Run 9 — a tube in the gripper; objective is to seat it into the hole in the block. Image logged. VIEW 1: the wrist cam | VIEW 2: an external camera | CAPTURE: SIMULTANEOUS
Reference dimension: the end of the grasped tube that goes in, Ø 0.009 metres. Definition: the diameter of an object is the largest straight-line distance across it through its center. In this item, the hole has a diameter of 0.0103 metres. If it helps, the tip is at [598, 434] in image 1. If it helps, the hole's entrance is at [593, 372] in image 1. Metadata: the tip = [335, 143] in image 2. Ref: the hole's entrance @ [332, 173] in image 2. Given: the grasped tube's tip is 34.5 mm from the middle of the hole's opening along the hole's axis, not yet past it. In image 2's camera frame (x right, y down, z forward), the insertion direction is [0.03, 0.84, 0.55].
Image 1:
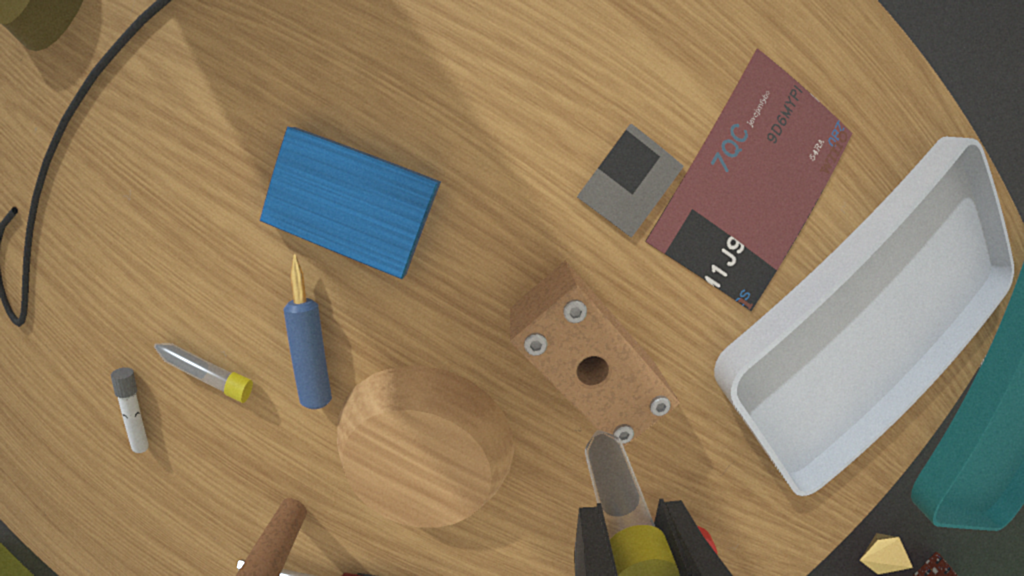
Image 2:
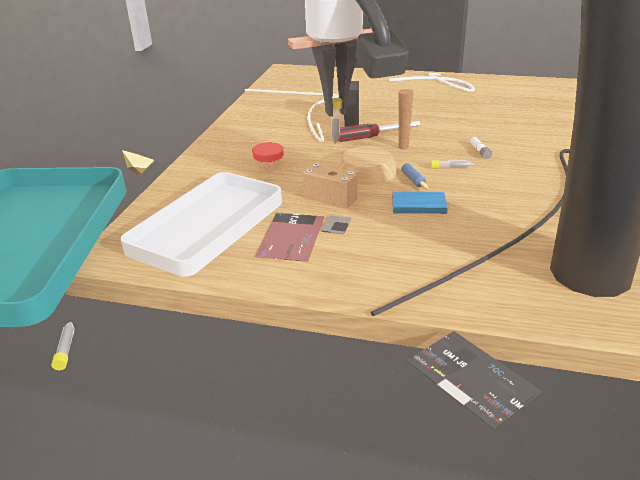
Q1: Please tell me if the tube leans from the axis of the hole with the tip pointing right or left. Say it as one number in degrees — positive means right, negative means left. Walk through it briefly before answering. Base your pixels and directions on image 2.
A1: Tip at [335, 143]
50 mm back along its center line: [336, 101]
If it were straight, that would be at [334, 99]
The difference has a component of 1.8 px right
At about 0.96 px/mm, that's 1.8 / 0.96 = 1.9 mm
Its back end leans asin(1.9 / 50) = 2° that way, so its tip points left
So: -2

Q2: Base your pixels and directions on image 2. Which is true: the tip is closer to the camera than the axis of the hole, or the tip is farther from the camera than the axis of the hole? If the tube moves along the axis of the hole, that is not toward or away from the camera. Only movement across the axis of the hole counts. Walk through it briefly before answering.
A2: Image 2: tip at [335, 143], hole at [332, 173]
Image 1: tip at [598, 434], hole at [593, 372]
Let g be the gap along the axis, d the offset away from image 2's camera, and s the offset to the right in image 2
s ≈ 3.6 mm
In image 2 it looks 31.4 mm out along the axis: 0.89 g + 0.45 d = 31.4
In image 1 it looks -3.7 mm across the axis (right is positive): -0.64 d - 0.77 s = -3.7
Solving: g = 34.5 mm, d = 1.4 mm
So: Farther

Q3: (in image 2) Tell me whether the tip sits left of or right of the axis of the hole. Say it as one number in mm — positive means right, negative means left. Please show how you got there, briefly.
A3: Tip at [335, 143], hole at [332, 173]
Gap along the axis ≈ 34.5 mm
Pushed straight in, it lands at [335, 172]
Its miss has a component of 3.2 px right
Scale that way ≈ 0.9 px/mm
Offset = 3.2 / 0.9 = 3.6 mm
So: 3.6

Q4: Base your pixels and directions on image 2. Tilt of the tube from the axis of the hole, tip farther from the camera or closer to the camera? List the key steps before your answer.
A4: If it were straight, the tube would be seen about 66° from end-on
It's seen about 61° from end-on
Its back end leans 66 - 61 = 5° closer to the camera, so its tip points farther from the camera
So: Farther

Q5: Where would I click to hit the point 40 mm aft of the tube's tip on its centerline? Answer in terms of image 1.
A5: [632, 538]

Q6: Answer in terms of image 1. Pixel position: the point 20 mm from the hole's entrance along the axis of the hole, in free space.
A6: [604, 403]

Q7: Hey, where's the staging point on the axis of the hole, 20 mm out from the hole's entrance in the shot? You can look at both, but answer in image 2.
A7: [332, 156]

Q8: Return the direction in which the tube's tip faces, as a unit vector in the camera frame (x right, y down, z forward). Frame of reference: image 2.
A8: [-0.01, 0.79, 0.61]

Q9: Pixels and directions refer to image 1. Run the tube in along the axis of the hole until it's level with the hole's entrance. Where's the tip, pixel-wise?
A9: [580, 372]

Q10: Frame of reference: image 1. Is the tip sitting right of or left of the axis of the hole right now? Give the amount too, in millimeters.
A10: Left, 3.7 mm

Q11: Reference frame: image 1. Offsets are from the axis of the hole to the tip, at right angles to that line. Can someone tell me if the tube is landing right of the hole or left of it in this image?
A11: It's landing left of it.
